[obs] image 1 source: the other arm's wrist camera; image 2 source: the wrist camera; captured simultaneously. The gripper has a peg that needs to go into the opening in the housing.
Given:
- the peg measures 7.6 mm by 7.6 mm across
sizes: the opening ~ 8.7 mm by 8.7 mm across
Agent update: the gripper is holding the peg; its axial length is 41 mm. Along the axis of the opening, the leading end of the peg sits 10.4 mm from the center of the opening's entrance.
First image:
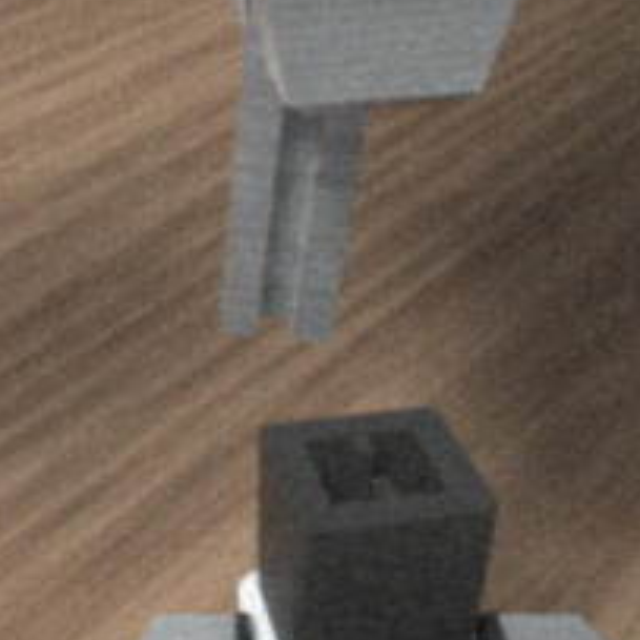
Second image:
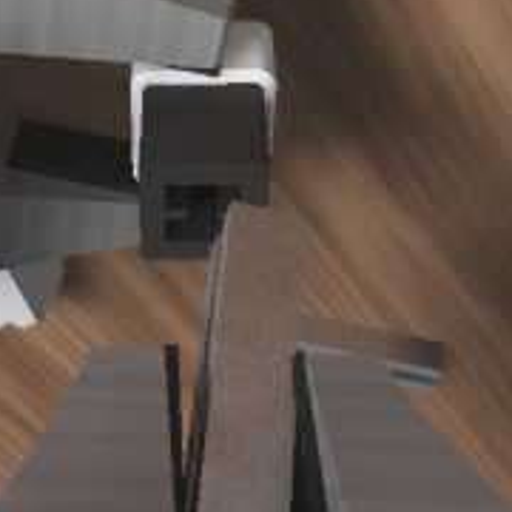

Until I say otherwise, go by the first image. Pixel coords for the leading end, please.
[275, 309]
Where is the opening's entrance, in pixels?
[372, 464]
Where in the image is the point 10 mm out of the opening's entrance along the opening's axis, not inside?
[383, 339]
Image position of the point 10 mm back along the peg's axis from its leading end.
[293, 170]
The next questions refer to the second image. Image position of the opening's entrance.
[203, 214]
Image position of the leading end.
[257, 234]
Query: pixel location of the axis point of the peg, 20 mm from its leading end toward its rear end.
[243, 394]
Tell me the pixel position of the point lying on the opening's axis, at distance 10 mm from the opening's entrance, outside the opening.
[203, 275]
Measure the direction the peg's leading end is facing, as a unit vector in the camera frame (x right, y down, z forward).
[0.15, -0.79, 0.59]
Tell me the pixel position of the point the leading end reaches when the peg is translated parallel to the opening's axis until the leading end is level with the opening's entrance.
[253, 170]
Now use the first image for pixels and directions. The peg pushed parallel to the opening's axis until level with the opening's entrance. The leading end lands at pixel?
[272, 436]
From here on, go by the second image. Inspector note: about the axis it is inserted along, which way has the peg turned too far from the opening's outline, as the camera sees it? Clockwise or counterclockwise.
clockwise
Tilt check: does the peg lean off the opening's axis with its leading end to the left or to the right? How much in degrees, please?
Right, 6 degrees
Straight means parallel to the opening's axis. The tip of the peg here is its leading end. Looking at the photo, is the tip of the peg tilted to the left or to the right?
To the right.
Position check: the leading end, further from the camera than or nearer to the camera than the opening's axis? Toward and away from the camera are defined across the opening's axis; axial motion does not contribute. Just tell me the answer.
Nearer
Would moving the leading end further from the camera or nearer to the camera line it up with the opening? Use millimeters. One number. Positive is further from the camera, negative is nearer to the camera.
5.9
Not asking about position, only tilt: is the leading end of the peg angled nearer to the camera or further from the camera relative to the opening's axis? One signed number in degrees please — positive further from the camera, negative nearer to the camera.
-4
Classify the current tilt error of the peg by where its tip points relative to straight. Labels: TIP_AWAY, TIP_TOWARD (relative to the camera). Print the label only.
TIP_TOWARD
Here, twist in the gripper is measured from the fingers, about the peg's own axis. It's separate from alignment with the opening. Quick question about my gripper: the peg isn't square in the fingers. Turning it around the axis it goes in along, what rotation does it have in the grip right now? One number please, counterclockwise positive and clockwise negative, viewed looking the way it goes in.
-9°
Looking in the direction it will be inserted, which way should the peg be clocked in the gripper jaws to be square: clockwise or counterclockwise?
Counterclockwise
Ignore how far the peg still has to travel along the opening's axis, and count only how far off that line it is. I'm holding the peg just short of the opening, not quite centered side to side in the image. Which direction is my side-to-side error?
Rightward.
